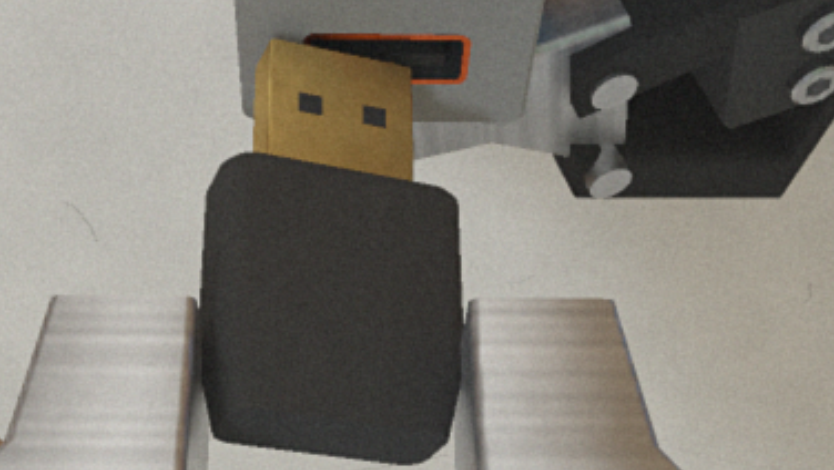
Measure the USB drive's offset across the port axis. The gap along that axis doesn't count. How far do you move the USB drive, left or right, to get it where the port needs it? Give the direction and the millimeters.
4 mm right

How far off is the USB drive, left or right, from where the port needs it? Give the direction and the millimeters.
4 mm left

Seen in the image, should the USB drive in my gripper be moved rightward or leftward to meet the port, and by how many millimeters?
Rightward, 4 mm

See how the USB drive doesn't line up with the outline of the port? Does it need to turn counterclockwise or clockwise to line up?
counterclockwise

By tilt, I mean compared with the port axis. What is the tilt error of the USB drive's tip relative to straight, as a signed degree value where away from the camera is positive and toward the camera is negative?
-6°

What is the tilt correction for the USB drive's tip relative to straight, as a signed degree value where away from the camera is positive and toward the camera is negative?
+6°

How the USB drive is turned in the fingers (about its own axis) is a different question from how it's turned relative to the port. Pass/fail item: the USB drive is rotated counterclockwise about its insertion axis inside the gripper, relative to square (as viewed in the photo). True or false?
False

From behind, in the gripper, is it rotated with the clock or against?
with
